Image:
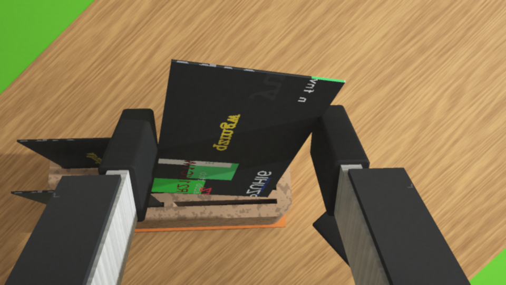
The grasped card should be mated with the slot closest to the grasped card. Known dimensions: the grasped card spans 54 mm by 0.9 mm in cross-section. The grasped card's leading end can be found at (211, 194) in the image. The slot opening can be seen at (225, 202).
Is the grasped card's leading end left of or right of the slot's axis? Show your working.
Tip at (211, 194), slot at (225, 202)
Gap along the axis ≈ 35.3 mm
Pushed straight in, it lands at (215, 204)
Its miss has a component of 10.2 px left
Scale that way ≈ 1.87 px/mm
Offset = 10.2 / 1.87 = 5.5 mm
So: left
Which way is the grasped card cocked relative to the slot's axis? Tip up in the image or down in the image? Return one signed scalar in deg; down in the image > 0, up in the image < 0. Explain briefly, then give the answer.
Tip at (211, 194)
50 mm back along its center line: (235, 135)
If it were straight, that would be at (202, 171)
The difference has a component of 38.9 px up in the image
At about 2.72 px/mm, that's 38.9 / 2.72 = 14.3 mm
Its rear end leans asin(14.3 / 50) = 17° that way, so its tip points down in the image
So: +17
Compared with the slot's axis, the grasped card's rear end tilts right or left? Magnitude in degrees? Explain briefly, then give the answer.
Tip at (211, 194)
50 mm back along its center line: (235, 135)
If it were straight, that would be at (202, 171)
The difference has a component of 31.8 px right
At about 2.81 px/mm, that's 31.8 / 2.81 = 11.3 mm
Its rear end leans asin(11.3 / 50) = 13° that way, so its tip points left
So: 13° right
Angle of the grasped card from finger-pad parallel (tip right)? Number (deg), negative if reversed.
-14
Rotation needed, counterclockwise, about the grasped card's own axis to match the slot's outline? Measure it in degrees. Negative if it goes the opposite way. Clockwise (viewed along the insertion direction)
0
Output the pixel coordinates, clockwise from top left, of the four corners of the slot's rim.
(173, 201), (277, 198), (277, 203), (173, 206)
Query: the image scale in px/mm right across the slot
1.9
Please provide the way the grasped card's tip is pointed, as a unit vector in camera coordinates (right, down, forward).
[-0.26, 0.52, 0.81]
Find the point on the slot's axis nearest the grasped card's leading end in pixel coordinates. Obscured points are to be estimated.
(223, 192)
